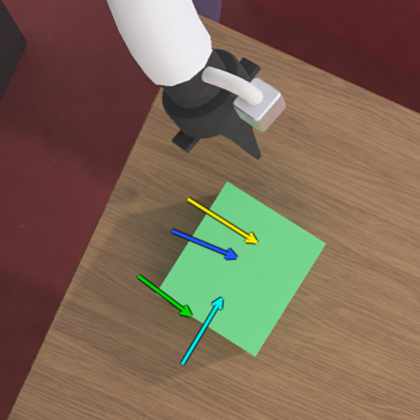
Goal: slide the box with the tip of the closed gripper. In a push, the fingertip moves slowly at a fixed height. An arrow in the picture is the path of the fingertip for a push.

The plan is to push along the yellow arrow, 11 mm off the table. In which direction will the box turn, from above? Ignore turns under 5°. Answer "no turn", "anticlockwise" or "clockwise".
clockwise
